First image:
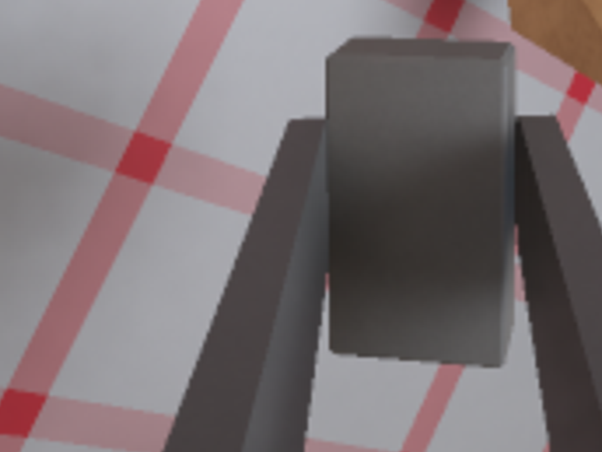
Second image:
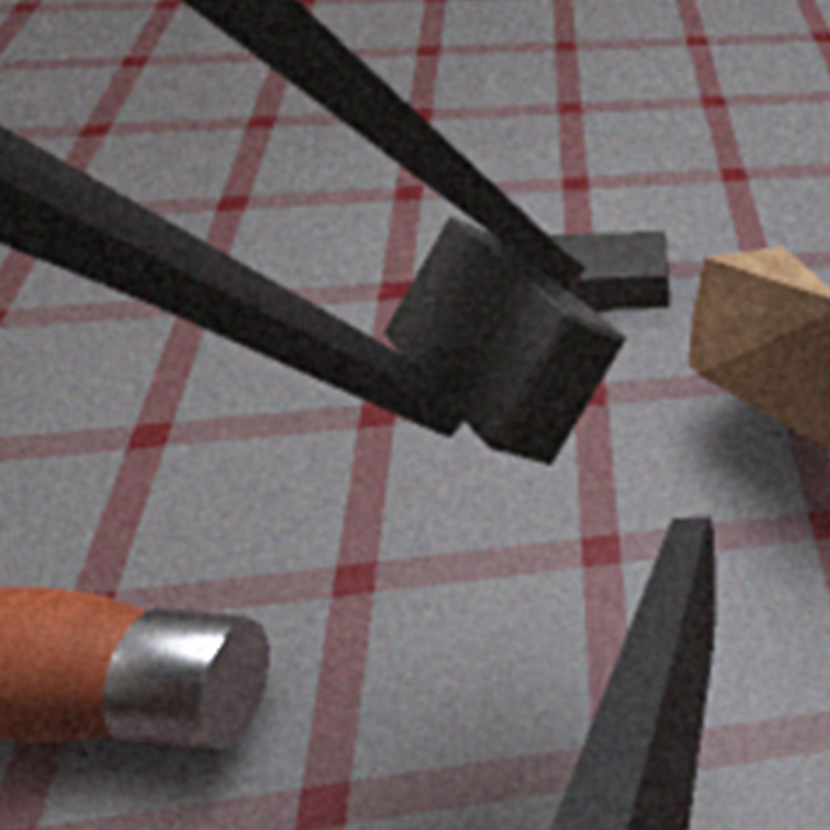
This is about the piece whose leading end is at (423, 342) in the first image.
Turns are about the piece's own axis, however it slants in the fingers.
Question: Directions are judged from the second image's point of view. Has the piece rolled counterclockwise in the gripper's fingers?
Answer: yes

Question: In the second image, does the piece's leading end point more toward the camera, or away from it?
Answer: toward

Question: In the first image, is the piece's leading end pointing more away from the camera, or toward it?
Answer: away
